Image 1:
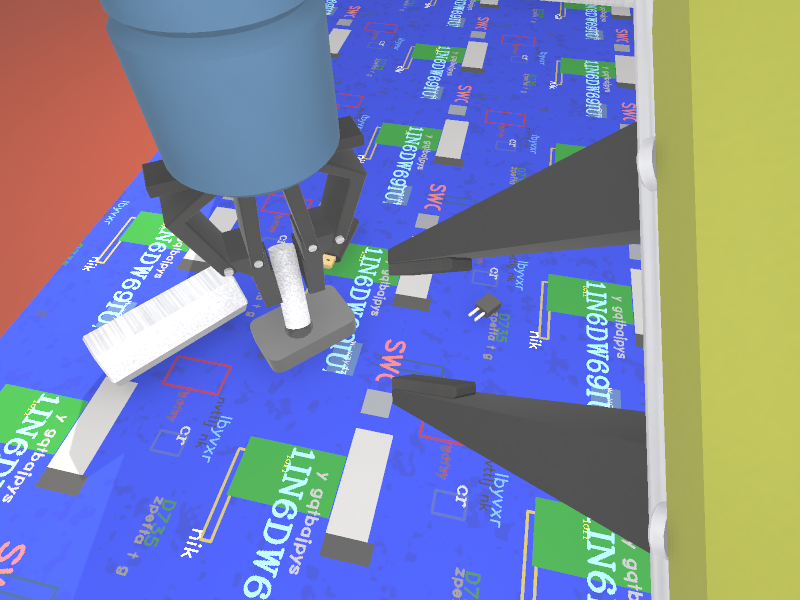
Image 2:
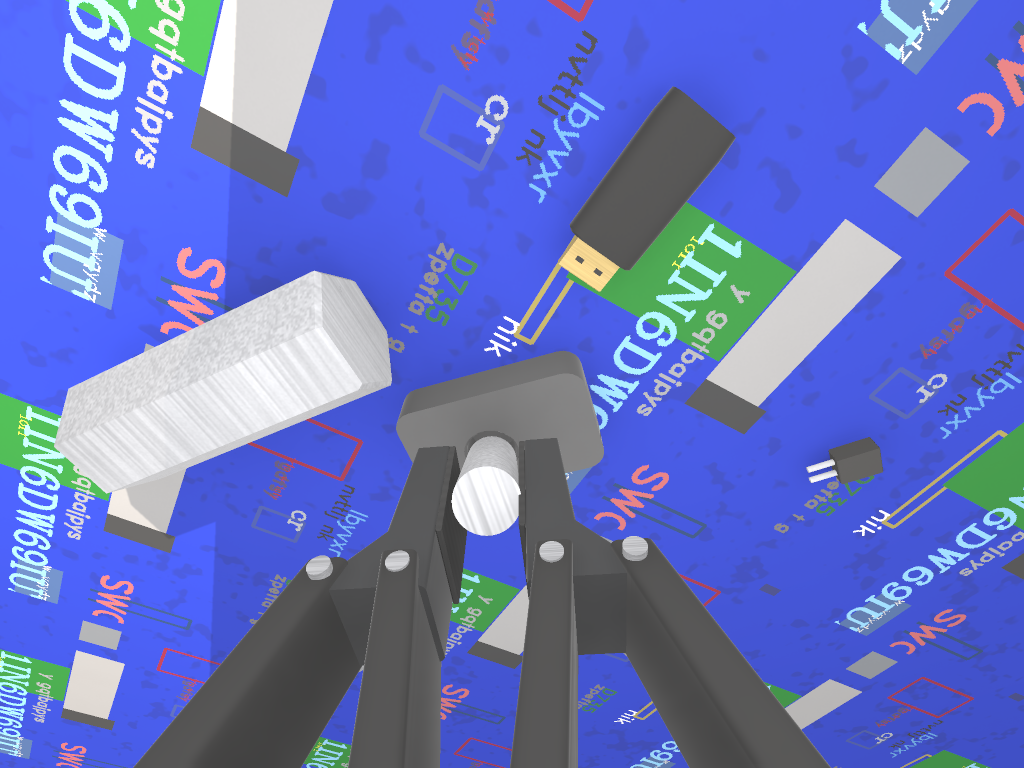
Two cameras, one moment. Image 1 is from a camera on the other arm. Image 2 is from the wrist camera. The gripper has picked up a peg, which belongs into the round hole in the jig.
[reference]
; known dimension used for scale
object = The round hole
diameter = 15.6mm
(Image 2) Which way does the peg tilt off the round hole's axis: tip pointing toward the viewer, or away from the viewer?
Away
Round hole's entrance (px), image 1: (298, 327)
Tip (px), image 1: (298, 323)
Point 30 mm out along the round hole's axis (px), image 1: (290, 296)
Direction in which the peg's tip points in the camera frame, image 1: [0.12, 0.92, 0.38]
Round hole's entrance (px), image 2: (491, 452)
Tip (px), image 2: (491, 460)
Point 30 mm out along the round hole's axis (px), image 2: (486, 524)
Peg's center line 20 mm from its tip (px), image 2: (490, 474)
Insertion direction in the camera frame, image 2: [0.01, -0.52, 0.85]
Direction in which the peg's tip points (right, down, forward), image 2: [-0.01, -0.04, 1.00]
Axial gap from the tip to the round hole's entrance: 3.8 mm
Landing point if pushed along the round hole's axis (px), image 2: (492, 452)
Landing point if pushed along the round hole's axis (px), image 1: (299, 327)
